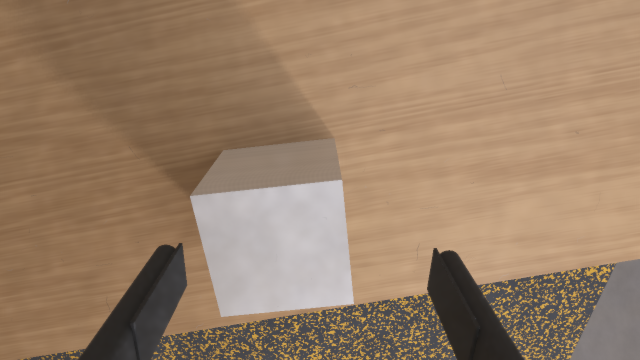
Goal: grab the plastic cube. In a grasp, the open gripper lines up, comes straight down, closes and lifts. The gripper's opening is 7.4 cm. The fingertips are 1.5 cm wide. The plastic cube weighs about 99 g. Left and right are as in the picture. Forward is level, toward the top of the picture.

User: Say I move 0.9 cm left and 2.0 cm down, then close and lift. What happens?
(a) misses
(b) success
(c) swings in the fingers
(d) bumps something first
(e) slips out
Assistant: b

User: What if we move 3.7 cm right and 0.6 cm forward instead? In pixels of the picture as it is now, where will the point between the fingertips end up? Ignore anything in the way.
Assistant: (431, 250)
